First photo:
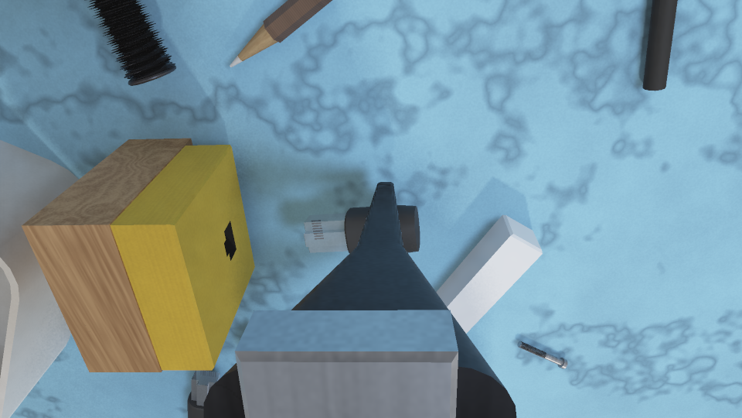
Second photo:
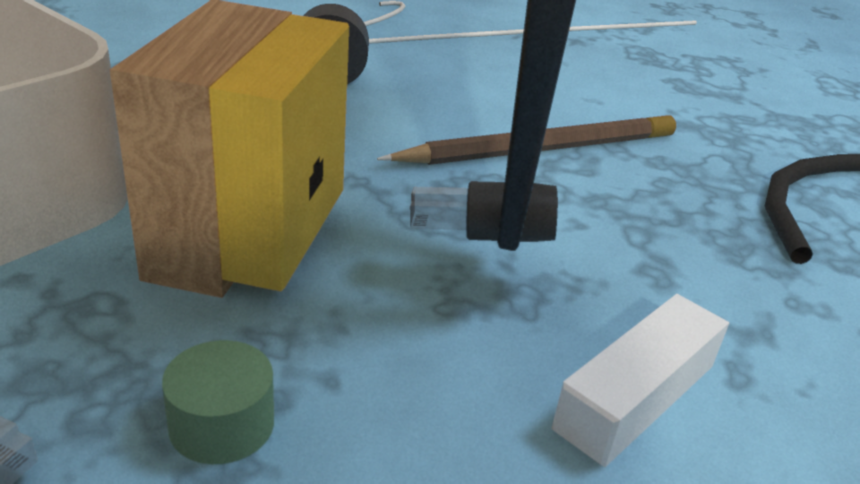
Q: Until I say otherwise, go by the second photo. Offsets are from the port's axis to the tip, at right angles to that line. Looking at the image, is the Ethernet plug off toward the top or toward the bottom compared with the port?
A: It's off toward the bottom of the image.

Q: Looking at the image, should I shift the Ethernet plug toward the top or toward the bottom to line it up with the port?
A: Shift it toward the top of the image.

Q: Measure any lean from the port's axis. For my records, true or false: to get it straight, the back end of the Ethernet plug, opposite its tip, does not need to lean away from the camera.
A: True

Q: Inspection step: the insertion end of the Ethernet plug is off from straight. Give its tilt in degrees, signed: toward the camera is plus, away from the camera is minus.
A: 2.2°

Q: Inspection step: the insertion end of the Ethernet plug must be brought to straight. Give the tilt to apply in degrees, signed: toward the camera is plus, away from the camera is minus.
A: -2.2°

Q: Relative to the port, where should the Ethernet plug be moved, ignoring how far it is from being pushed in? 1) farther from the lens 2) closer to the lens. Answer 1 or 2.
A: 2

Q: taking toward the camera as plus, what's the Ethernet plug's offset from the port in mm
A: -2.1 mm

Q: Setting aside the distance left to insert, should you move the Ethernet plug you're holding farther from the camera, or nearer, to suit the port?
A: Nearer

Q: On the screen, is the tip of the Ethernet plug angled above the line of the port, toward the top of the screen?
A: No

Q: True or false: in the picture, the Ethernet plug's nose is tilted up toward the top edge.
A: False
